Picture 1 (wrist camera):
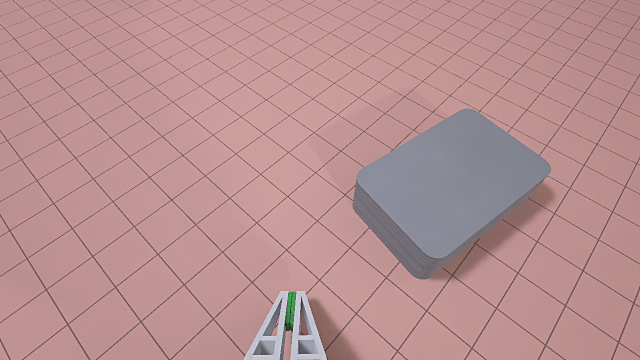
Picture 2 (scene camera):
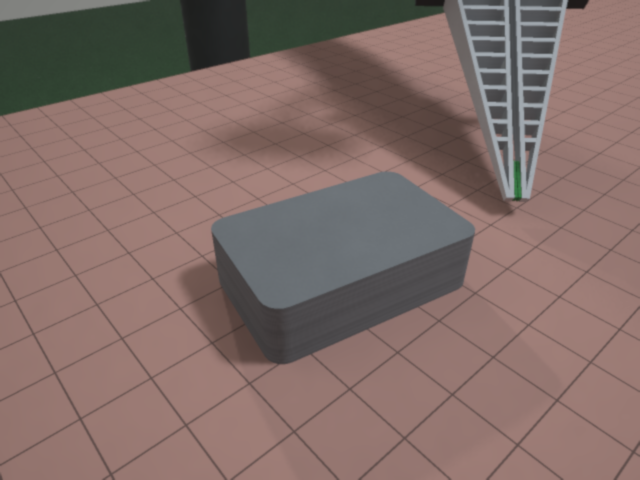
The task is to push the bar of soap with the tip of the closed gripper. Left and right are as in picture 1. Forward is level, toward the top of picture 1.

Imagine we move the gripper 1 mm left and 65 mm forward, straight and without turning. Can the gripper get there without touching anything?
Yes.

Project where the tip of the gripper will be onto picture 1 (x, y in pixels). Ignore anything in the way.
(295, 168)

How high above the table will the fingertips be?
8 mm

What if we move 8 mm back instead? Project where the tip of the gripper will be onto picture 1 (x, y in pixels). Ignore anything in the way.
(291, 316)

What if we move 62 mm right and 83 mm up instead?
(562, 172)
